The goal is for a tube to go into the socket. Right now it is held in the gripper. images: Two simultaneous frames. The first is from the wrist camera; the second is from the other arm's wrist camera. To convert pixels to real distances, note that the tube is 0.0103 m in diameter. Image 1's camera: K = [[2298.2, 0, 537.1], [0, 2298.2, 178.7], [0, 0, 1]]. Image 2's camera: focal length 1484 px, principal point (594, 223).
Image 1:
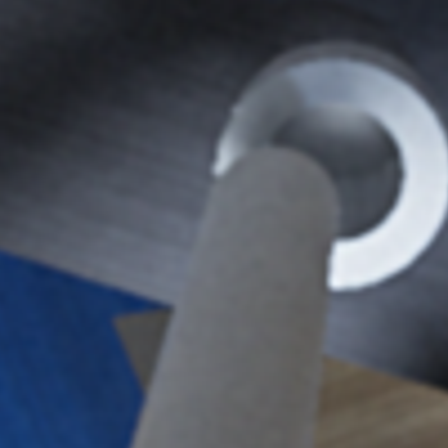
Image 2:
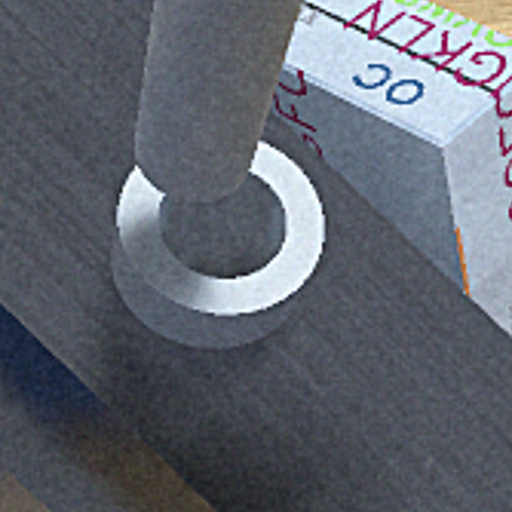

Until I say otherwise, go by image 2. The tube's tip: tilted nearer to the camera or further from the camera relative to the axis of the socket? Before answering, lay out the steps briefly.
If it were straight, the tube would be seen about 29° from end-on
It's seen about 26° from end-on
Its rear end leans 29 - 26 = 3° nearer to the camera, so its tip points further from the camera
Final answer: further

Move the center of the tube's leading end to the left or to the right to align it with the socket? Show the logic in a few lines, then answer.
Tip at (194, 149), socket at (223, 220)
Gap along the axis ≈ 10.8 mm
Pushed straight in, it lands at (180, 203)
Its miss has a component of 45.9 px to the left
Scale that way ≈ 10.88 px/mm
Offset = 45.9 / 10.88 = 4.2 mm
Final answer: right
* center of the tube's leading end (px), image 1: (274, 210)
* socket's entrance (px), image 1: (334, 174)
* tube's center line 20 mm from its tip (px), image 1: (256, 294)
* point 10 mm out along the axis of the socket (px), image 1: (328, 202)
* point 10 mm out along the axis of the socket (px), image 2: (238, 172)
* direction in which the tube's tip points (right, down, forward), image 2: [-0.33, 0.38, 0.87]
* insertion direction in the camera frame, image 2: [-0.35, 0.43, 0.83]
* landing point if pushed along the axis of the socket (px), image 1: (282, 179)

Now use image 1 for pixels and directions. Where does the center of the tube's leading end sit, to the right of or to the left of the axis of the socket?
left

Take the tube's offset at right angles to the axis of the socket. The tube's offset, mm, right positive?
-4.2 mm
